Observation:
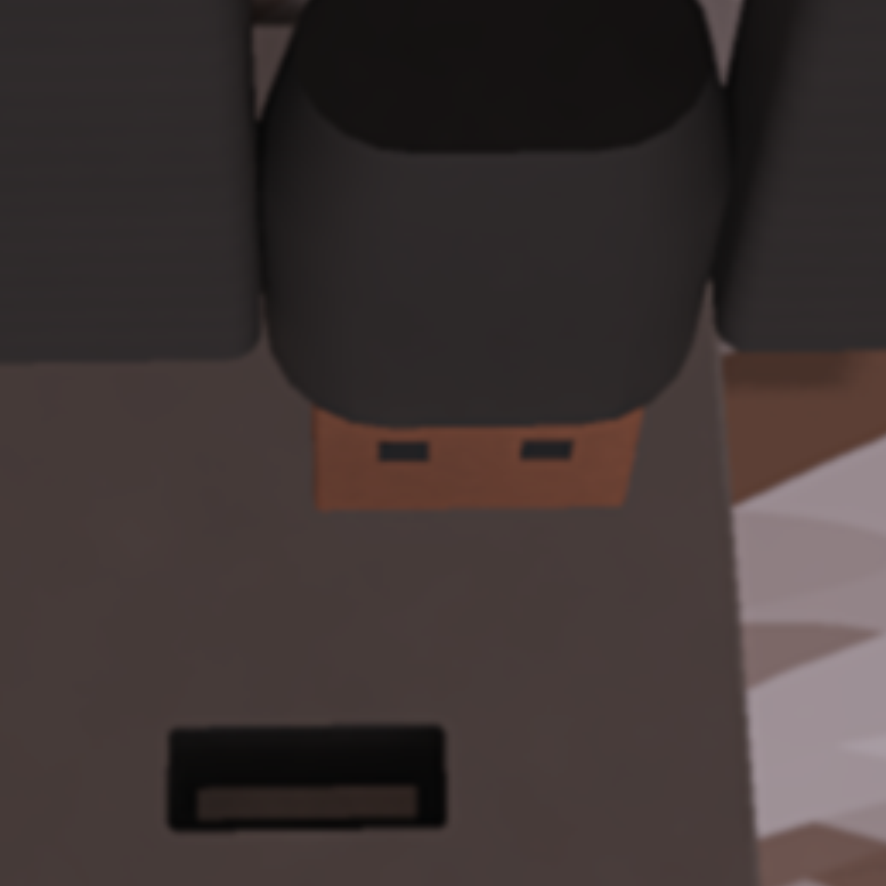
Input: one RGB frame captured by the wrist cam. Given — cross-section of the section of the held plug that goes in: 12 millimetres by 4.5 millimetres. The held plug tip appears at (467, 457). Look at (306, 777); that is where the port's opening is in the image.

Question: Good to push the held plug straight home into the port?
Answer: No. Move the held plug 6.3 mm left and 6.5 mm closer to the camera. Then push it straight in.

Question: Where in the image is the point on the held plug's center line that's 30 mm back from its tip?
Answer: (502, 48)

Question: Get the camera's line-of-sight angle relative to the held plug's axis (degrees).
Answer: 24 degrees

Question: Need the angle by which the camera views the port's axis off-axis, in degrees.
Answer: 18 degrees

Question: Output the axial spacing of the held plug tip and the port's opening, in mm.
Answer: 20.4 mm

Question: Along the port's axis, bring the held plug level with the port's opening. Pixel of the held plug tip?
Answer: (451, 643)

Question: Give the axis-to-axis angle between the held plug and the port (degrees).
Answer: 0 degrees
